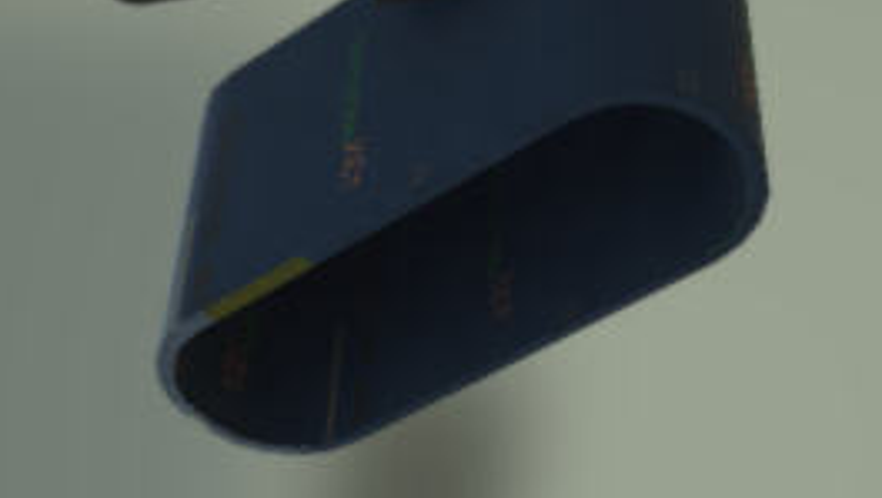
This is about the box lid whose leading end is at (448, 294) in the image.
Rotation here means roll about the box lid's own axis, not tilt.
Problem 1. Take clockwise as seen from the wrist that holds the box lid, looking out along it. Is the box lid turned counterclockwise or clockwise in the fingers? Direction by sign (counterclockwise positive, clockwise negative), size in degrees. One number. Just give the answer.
-25
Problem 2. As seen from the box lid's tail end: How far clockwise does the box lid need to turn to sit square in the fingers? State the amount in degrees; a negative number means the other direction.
-25
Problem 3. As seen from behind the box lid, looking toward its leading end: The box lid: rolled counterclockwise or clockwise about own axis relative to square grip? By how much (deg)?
25° clockwise
